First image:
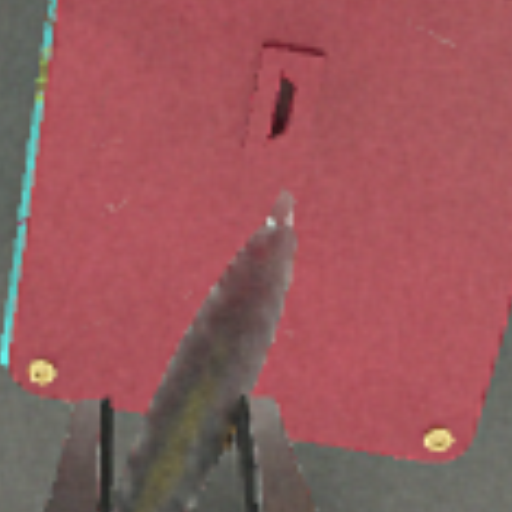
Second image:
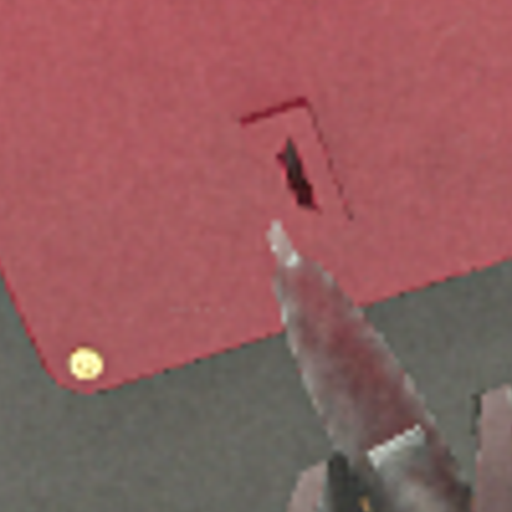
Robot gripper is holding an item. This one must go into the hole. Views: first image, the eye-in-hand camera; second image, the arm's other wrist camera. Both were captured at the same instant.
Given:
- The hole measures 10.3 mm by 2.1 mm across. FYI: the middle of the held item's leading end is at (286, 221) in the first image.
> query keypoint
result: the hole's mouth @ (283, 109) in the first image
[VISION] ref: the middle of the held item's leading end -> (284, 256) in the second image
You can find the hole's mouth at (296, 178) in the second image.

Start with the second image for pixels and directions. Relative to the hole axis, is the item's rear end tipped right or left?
right
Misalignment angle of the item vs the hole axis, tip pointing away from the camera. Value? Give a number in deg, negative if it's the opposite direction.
2
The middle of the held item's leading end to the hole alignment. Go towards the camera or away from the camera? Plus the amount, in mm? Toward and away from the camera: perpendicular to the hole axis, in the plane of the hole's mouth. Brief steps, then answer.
The second image: tip at (284, 256), hole at (296, 178)
The first image: tip at (286, 221), hole at (283, 109)
Let g be the gap along the axis, d the offset away from the second image's camera, and s the offset to the right in the second image
s ≈ -2.4 mm
In the second image it looks 8.3 mm out along the axis: 0.44 g + 0.9 d + 0.01 s = 8.3
In the first image it looks 14.3 mm out along the axis: 0.41 g - 0.85 d - 0.32 s = 14.3
Solving: g = 25.9 mm, d = -3.4 mm
Answer: away, 3.4 mm
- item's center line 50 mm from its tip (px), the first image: (190, 420)
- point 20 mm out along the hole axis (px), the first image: (279, 172)
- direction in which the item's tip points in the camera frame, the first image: [0.26, -0.43, 0.87]
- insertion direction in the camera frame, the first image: [0.08, -0.47, 0.88]
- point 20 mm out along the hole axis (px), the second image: (306, 256)
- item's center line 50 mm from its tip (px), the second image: (410, 480)
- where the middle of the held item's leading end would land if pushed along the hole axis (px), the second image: (273, 155)
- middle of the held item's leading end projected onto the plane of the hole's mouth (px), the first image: (289, 136)
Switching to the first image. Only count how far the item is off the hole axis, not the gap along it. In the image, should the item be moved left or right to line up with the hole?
Left
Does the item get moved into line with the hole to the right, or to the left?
left
